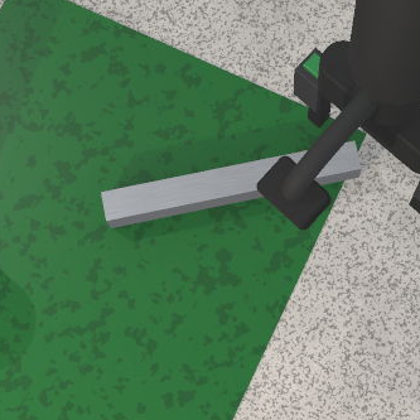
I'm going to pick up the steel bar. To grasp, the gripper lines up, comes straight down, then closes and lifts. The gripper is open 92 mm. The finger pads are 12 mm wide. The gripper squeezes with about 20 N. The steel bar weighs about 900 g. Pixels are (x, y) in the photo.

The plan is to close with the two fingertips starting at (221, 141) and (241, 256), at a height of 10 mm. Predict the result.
It's held firmly, and lifts cleanly.
